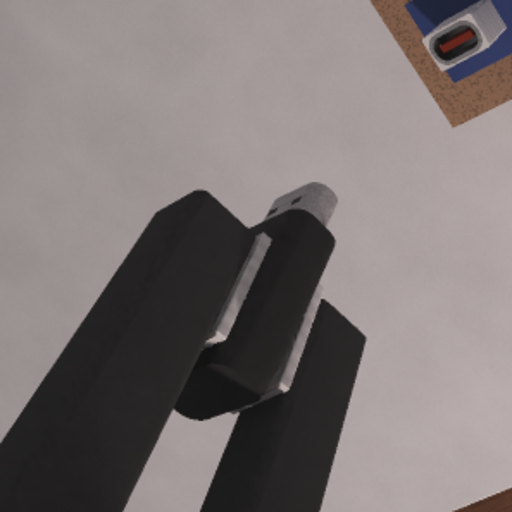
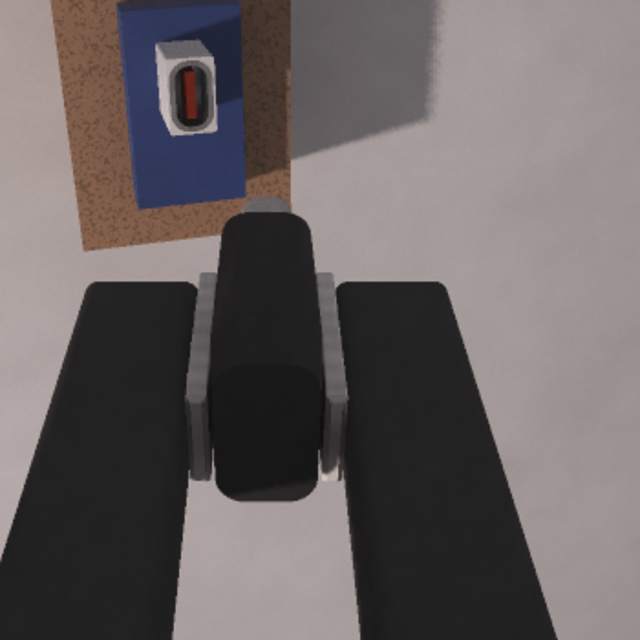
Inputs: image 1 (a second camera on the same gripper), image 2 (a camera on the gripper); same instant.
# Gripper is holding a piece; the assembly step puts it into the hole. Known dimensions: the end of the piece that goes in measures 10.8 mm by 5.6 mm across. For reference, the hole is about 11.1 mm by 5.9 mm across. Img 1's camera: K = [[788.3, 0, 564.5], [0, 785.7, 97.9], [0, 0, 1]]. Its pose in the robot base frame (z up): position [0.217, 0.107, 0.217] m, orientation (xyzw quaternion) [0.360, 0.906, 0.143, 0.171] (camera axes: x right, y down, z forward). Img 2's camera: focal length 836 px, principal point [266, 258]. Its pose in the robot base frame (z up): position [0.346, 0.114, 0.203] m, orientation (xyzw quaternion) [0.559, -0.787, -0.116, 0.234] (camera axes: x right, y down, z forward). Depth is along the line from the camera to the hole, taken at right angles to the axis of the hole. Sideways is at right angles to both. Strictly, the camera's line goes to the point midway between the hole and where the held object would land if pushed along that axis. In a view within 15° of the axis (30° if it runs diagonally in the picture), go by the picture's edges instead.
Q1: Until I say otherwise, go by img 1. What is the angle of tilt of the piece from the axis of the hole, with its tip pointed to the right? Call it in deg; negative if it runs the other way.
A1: -6.8
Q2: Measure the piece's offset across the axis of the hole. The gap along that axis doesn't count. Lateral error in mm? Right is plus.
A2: -1 mm
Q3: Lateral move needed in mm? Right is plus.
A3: 1 mm
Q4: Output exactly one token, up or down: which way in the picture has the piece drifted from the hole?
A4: down
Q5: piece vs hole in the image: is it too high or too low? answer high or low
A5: low
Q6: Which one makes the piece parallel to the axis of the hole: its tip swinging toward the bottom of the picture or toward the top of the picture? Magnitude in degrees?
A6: down, 12.0 degrees
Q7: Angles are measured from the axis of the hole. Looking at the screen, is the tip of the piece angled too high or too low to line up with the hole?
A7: Too high
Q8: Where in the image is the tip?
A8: [306, 201]
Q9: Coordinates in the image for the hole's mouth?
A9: [455, 43]
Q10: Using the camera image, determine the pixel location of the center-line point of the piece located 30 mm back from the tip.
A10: [217, 371]
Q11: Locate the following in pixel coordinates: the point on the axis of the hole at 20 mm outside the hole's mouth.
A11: [422, 74]
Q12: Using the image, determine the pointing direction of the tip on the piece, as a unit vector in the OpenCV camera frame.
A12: [0.08, -0.57, 0.82]
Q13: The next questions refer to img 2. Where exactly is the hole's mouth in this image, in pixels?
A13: [191, 96]
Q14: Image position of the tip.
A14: [266, 241]
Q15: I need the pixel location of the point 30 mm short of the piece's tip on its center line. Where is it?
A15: [266, 411]
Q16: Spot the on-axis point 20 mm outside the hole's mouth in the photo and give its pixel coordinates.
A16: [212, 131]
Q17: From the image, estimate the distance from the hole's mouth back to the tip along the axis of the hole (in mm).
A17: 66 mm
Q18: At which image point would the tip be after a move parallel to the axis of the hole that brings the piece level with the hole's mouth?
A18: [177, 83]
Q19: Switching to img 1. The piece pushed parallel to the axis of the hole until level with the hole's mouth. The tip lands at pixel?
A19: [451, 56]
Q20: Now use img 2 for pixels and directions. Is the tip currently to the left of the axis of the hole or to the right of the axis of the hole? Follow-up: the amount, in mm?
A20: left, 1 mm
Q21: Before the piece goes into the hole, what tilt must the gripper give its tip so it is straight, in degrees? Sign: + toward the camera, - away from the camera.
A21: +6.4°
